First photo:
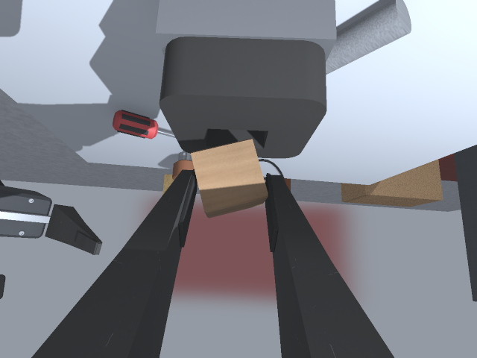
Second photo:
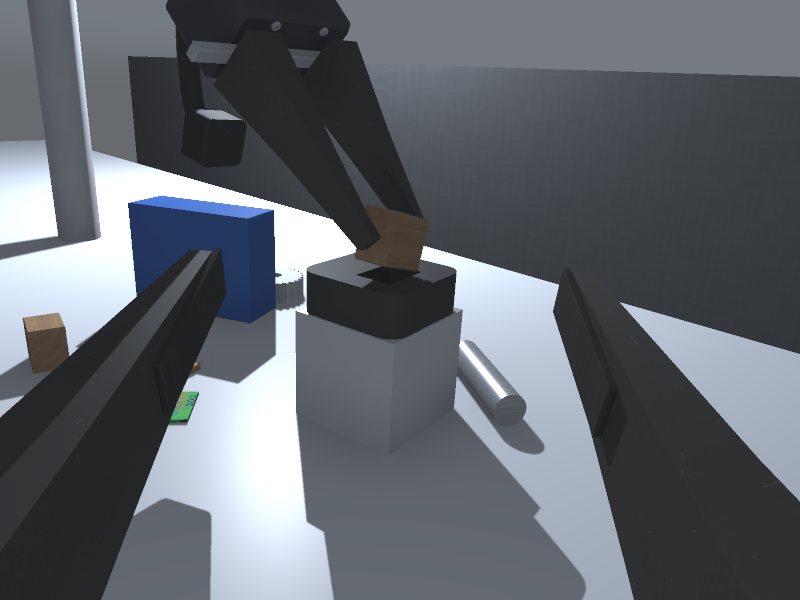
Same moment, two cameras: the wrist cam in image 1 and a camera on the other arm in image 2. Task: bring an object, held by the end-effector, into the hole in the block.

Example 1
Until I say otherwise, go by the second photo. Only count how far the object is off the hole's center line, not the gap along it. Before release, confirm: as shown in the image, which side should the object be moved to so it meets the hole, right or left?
Right

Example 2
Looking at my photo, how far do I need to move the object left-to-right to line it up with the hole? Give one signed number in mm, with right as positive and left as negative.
+2 mm

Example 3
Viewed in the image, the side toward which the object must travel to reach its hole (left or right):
Right

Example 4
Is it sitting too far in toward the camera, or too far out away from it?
Too far in toward the camera

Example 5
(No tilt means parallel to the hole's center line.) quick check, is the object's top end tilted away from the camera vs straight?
yes

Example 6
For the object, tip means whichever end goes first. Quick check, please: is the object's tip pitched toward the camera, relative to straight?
Yes

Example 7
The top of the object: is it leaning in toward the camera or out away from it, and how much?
Out away from the camera, 13 degrees

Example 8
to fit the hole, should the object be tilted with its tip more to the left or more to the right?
right

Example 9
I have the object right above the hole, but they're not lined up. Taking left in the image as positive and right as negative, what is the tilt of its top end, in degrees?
-10°

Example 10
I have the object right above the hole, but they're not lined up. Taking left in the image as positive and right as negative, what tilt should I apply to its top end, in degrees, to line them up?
10°
